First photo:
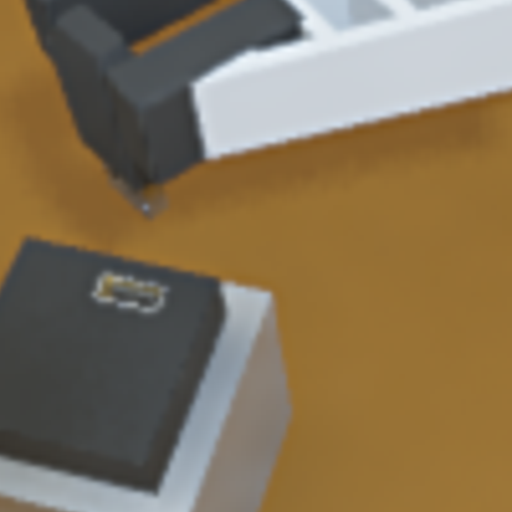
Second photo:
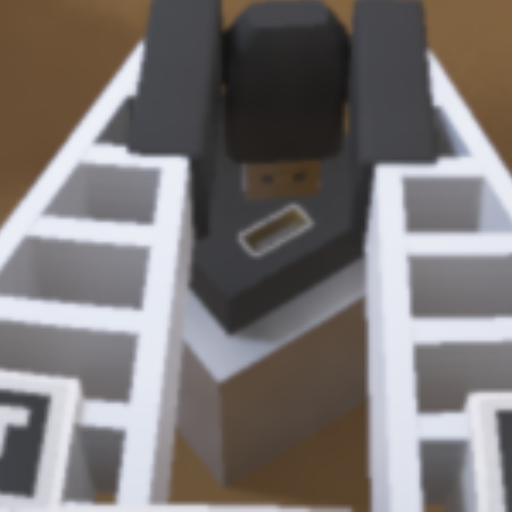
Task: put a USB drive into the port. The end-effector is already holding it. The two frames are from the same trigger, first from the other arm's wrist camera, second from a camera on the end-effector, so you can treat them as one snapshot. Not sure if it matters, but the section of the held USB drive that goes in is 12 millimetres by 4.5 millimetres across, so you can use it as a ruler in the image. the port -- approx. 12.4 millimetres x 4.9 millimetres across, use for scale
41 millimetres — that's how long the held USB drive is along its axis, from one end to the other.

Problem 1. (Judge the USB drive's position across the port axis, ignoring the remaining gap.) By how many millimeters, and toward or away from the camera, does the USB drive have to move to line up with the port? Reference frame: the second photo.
8 mm away from the camera.

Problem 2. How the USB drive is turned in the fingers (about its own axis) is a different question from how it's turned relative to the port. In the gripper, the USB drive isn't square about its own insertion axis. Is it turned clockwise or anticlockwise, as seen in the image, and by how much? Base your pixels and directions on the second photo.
anticlockwise, 8°

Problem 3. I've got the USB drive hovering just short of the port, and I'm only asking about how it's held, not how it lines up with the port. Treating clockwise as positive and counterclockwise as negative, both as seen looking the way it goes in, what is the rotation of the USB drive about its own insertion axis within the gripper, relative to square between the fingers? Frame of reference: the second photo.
-8°

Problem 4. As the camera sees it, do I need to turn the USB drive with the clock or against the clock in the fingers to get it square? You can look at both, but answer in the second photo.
with

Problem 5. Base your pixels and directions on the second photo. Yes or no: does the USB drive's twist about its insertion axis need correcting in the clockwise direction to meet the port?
No
